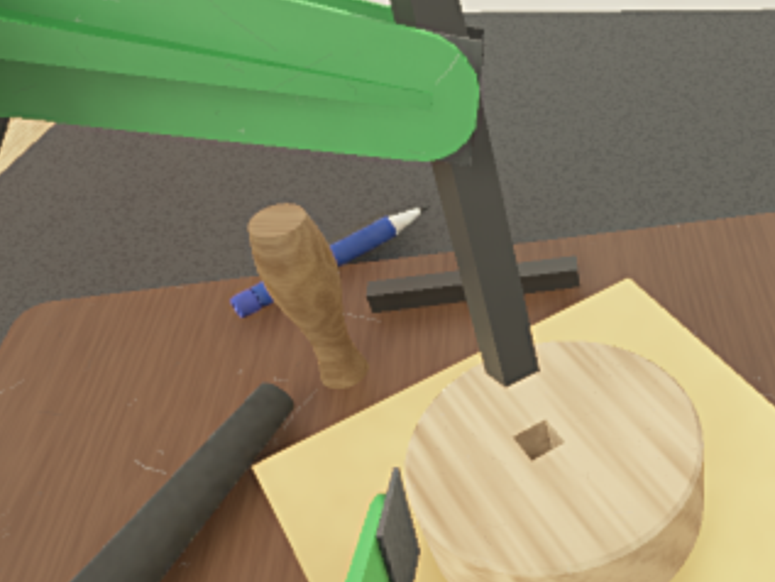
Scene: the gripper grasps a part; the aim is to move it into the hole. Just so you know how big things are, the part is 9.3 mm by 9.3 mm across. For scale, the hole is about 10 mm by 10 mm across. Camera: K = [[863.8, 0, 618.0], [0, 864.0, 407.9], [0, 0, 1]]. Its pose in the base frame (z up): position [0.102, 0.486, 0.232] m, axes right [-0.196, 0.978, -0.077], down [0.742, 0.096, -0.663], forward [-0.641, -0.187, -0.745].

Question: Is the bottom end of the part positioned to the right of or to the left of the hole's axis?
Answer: left
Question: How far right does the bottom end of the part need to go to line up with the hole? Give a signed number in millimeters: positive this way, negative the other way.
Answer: 2
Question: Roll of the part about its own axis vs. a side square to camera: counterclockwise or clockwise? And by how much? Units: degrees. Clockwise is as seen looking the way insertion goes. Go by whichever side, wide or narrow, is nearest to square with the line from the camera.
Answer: 25° counterclockwise
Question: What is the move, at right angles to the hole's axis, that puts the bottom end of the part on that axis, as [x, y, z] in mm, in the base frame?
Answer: [-3.4, 1.1, 0.0]
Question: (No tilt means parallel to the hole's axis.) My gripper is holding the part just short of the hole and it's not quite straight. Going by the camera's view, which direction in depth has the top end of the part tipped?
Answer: Away from the camera
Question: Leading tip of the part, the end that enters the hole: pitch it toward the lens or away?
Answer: Away
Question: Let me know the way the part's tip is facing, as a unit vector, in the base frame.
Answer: [0.22, 0.10, -0.97]
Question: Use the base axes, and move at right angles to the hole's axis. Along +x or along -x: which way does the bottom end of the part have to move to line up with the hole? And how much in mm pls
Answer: 3 mm -x
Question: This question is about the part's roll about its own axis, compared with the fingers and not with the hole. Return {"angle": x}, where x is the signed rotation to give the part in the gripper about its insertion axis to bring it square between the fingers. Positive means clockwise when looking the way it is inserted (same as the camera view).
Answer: {"angle": 29}
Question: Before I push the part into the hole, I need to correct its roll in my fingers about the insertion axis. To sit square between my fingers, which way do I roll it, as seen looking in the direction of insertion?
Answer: Clockwise
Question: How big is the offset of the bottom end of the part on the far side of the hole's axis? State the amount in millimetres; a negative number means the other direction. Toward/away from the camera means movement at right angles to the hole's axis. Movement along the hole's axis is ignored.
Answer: -3
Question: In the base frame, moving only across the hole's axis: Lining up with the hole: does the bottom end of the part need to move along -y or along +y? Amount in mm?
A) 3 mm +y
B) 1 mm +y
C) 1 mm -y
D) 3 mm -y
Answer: B
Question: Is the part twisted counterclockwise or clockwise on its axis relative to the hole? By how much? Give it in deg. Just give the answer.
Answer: 5° counterclockwise
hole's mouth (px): (538, 439)
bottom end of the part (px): (512, 372)
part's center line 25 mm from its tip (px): (489, 273)
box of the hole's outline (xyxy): [512, 418, 565, 461]
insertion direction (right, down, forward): [0.08, 0.66, 0.74]
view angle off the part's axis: 60°
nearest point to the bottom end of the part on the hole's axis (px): (521, 362)
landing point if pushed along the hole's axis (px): (531, 449)
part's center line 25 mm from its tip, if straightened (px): (492, 288)
